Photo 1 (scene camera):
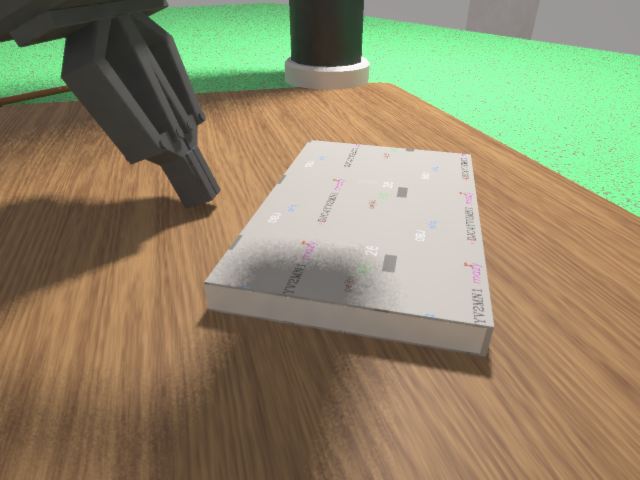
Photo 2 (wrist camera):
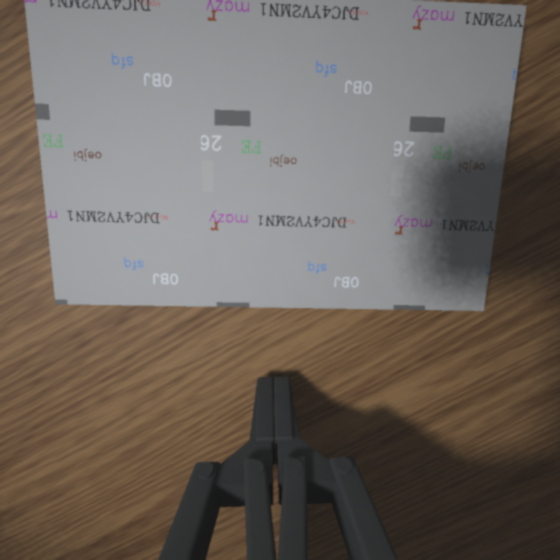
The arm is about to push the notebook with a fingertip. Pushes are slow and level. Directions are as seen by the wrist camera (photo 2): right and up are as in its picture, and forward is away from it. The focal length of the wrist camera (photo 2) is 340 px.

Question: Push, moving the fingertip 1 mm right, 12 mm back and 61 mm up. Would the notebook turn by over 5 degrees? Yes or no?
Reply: No

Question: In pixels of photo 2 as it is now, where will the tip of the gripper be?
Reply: (276, 235)

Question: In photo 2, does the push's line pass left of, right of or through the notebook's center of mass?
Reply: Through it
